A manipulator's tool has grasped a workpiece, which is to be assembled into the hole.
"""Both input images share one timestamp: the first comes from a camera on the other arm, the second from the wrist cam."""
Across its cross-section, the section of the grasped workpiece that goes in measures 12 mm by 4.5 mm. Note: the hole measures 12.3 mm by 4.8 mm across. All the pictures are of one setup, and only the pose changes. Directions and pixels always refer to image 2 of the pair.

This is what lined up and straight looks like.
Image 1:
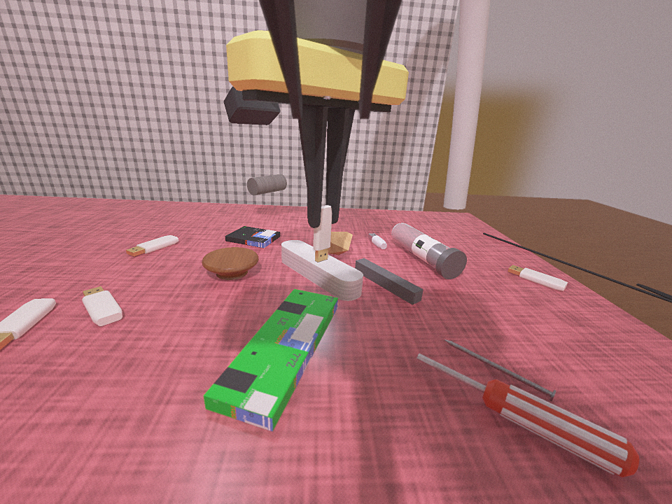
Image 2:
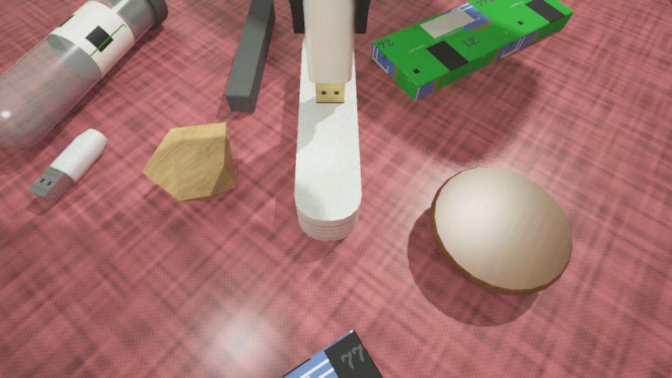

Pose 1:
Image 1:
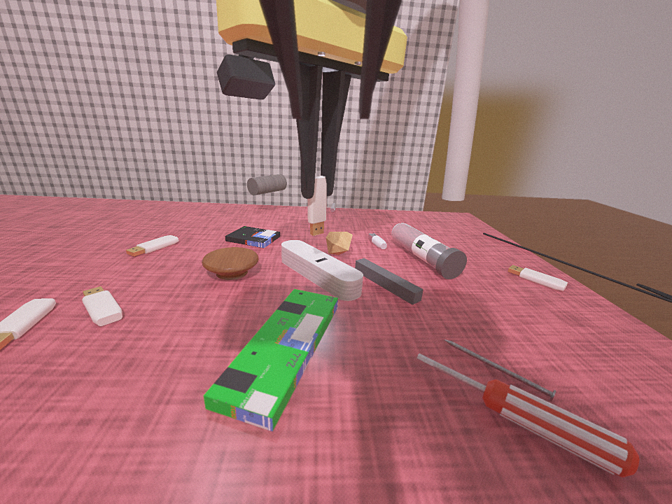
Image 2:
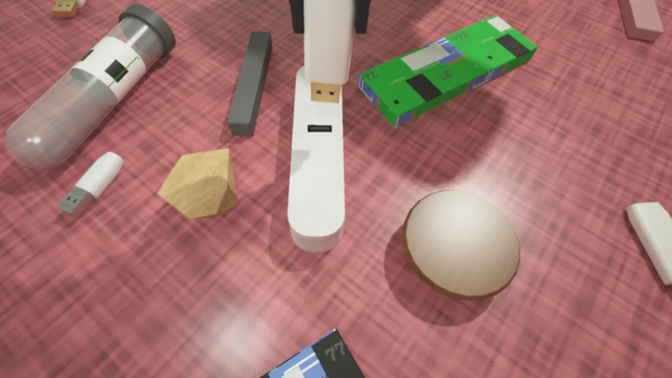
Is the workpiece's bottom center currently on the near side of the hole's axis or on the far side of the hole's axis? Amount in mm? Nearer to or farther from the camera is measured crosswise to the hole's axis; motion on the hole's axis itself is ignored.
near side, 4 mm
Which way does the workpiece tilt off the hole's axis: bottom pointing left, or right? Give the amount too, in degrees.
left, 2°
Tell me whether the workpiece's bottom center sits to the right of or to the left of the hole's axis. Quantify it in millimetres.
right, 3 mm
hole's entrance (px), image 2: (319, 128)
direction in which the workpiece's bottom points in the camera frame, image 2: [-0.07, 0.50, 0.86]
